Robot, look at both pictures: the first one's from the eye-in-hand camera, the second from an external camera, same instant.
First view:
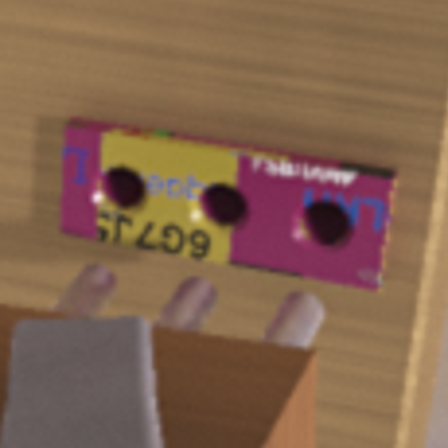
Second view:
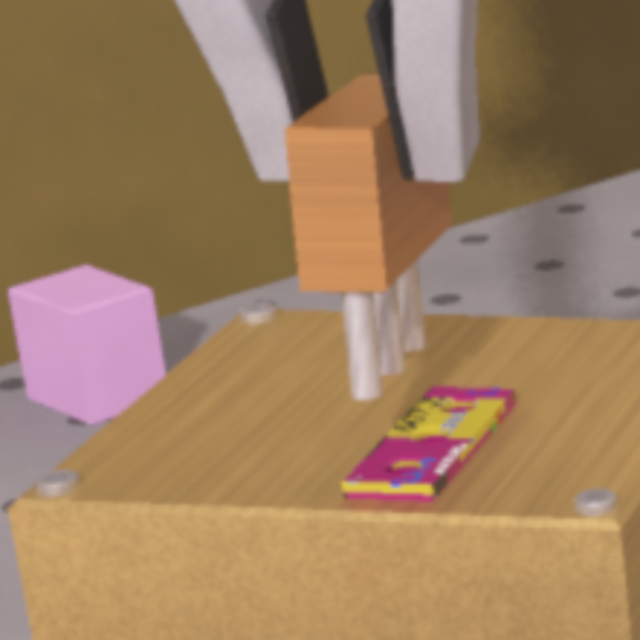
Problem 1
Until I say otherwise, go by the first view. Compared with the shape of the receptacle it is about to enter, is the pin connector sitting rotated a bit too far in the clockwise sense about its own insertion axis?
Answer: No

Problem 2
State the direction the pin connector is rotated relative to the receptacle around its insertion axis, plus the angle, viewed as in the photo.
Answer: counterclockwise, 6°

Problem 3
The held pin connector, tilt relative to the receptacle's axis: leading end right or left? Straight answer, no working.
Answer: Right

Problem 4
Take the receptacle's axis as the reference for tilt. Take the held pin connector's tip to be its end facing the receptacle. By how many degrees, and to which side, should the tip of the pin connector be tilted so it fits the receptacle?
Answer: 4° to the left

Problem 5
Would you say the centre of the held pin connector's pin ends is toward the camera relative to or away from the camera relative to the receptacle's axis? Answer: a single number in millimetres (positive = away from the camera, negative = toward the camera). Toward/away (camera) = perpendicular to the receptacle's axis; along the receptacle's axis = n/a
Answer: 4.9
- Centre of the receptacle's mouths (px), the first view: (219, 208)
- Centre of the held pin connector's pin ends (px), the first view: (198, 295)
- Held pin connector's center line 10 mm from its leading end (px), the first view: (170, 337)
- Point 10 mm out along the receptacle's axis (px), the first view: (199, 246)
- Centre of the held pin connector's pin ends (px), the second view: (389, 369)
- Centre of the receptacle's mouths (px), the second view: (432, 433)
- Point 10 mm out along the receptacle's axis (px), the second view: (425, 377)
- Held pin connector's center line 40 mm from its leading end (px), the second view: (367, 129)
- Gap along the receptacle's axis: 11.4 mm
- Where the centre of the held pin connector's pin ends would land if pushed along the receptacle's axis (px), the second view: (397, 434)
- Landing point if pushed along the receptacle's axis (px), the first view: (221, 250)
